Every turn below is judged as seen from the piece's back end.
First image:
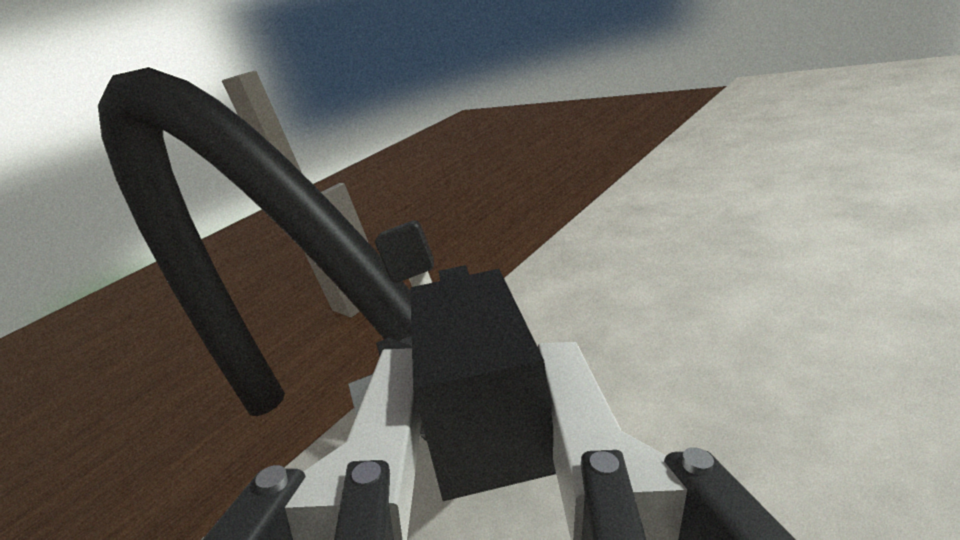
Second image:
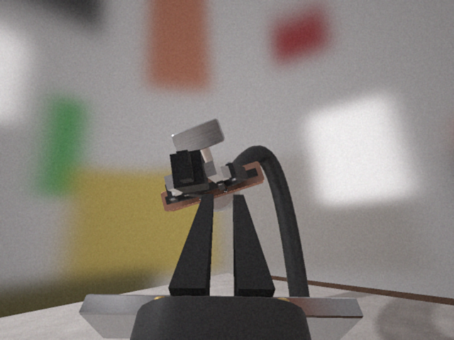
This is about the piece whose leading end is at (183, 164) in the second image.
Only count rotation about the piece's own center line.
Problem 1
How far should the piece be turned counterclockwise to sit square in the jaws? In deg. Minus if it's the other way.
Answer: -7.7

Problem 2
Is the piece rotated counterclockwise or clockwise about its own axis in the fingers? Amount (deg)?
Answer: Counterclockwise, 7.7 deg

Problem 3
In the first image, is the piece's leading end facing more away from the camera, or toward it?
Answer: Away
